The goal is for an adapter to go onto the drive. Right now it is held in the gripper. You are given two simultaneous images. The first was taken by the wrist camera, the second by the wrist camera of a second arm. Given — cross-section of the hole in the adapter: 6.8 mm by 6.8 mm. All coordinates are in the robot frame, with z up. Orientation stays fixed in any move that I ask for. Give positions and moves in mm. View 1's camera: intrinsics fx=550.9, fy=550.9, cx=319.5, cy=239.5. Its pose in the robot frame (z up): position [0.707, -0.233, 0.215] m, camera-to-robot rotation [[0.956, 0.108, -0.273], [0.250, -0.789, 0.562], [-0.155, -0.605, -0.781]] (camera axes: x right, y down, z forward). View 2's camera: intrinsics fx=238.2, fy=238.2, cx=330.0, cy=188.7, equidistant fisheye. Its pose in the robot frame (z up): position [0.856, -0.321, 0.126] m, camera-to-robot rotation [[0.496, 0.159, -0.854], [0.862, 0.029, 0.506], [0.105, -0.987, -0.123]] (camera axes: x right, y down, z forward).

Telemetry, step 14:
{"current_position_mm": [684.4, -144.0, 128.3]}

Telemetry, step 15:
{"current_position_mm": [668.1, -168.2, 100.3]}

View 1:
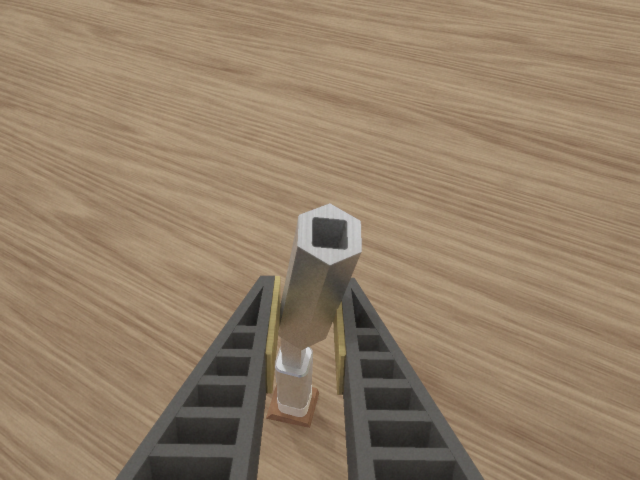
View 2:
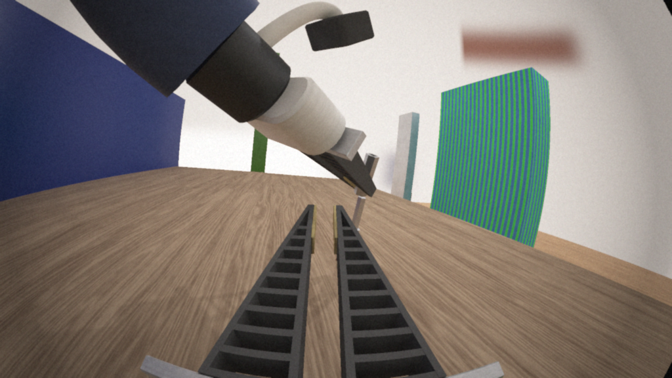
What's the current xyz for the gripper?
[668.1, -168.2, 100.3]
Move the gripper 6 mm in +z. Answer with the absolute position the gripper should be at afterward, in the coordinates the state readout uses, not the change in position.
[668.1, -168.2, 106.3]
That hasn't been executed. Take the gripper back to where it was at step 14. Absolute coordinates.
[684.4, -144.0, 128.3]
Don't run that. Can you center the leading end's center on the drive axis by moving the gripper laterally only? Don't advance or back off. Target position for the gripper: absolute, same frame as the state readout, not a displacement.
[663.5, -160.6, 101.2]
